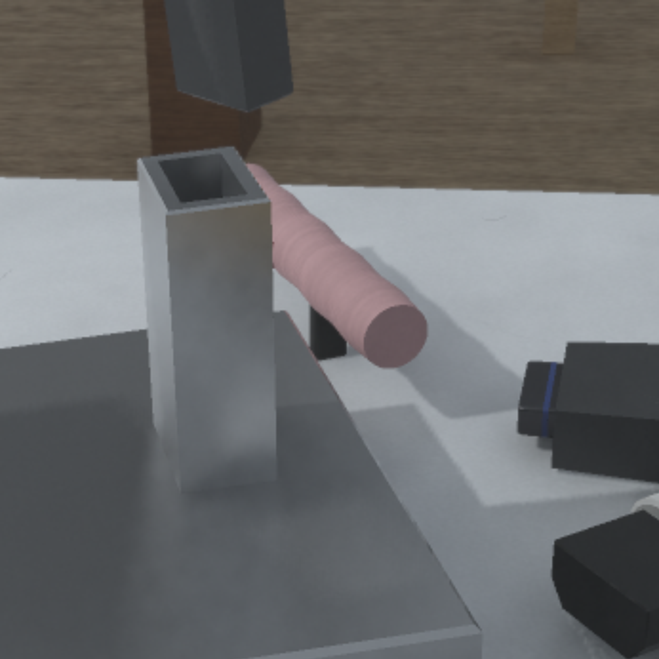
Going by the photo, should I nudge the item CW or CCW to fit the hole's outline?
Nudge it 25° CW.
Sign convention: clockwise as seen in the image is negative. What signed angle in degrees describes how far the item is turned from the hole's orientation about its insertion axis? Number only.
25
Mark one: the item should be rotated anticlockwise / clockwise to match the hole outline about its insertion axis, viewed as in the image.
clockwise
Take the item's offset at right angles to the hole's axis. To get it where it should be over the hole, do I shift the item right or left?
left
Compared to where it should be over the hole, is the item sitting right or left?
right
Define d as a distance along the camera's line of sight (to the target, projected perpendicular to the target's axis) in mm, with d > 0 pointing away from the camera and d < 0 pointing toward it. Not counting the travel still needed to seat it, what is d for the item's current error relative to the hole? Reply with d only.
3.1
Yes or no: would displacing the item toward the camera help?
Yes
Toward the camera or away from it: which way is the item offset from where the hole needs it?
Away
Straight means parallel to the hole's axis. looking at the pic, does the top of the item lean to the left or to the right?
left
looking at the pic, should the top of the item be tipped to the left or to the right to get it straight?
right
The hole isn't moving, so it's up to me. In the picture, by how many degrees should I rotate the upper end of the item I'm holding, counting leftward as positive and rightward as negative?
-5°
